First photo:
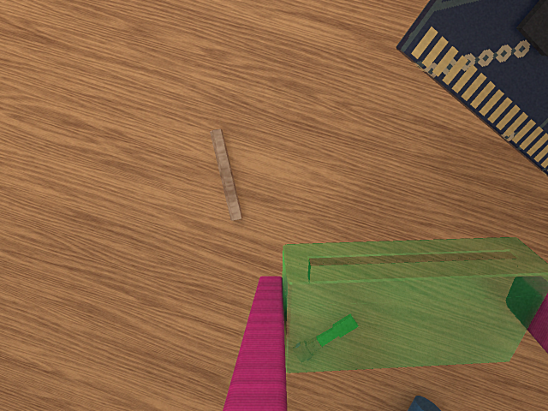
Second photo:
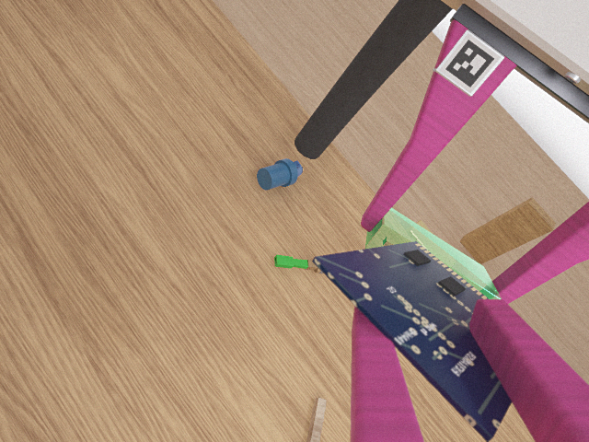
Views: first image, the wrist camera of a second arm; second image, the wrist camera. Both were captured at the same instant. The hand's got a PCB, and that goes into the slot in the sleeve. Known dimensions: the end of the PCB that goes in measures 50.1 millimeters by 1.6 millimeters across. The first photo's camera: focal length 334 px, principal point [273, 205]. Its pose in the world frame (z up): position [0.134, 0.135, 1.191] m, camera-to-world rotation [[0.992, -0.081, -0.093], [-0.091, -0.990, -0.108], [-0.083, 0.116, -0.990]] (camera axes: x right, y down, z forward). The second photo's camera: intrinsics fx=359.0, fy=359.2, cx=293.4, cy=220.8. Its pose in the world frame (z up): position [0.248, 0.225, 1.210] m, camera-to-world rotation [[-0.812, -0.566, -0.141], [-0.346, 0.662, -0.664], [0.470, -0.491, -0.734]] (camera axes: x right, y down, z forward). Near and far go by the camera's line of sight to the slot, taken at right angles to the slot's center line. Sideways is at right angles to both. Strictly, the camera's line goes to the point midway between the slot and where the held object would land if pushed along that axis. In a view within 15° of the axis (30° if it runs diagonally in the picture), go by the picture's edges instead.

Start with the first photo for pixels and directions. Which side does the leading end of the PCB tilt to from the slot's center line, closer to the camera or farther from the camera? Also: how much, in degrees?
Closer, 22°
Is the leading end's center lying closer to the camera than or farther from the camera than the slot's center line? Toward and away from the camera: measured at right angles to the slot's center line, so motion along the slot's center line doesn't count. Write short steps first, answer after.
The first photo: leading end at [511, 145], slot at [413, 257]
The second photo: leading end at [471, 288], slot at [432, 274]
Let g be the gap along the axis, d the offset away from the first photo's camera, and s the offset to the right in the first photo
s ≈ 10.1 mm
In the first photo it looks 20.8 mm out along the axis: 0.82 g + 0.57 d - 0.04 s = 20.8
In the second photo it looks 11.5 mm across the axis (right is positive): -1.0 d - 0.09 s = 11.5
Solving: g = 34.5 mm, d = -12.4 mm
So: Closer
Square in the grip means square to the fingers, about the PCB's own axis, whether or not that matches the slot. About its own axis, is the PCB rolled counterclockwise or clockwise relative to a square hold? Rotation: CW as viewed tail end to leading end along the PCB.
Clockwise
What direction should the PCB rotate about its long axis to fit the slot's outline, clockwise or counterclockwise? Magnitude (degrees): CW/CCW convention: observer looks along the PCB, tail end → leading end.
Clockwise, 4°
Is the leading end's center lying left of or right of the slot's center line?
Right
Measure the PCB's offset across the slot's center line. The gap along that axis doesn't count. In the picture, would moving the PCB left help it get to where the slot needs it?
Yes
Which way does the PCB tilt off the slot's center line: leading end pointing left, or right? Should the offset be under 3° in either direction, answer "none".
Left
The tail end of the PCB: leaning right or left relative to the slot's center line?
Right
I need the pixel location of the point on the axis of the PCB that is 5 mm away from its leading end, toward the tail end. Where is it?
[538, 117]
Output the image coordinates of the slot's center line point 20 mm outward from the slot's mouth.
[433, 184]
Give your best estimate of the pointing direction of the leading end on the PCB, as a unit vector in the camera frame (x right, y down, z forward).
[-0.54, 0.76, 0.36]
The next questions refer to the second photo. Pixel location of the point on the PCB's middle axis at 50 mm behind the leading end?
[412, 320]
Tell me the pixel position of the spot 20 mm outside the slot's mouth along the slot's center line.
[438, 298]
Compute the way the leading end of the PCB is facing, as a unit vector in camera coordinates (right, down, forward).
[0.66, -0.02, 0.75]
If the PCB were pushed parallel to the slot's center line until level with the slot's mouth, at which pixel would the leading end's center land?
[454, 247]
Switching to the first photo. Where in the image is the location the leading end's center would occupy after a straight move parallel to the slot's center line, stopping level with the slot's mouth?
[451, 306]
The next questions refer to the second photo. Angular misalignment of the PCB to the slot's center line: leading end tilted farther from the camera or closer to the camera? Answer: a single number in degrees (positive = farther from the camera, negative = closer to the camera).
27
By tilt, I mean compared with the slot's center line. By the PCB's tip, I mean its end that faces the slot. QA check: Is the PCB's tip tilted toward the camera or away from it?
The tip is tilted 27° away from the camera.
